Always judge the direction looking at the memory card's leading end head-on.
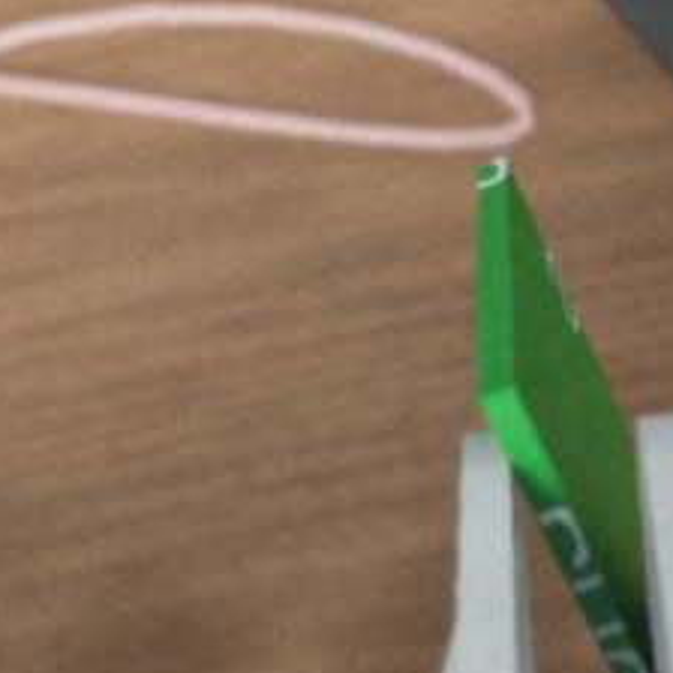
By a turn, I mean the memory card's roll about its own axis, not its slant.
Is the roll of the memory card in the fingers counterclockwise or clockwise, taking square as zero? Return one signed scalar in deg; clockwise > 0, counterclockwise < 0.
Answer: 17
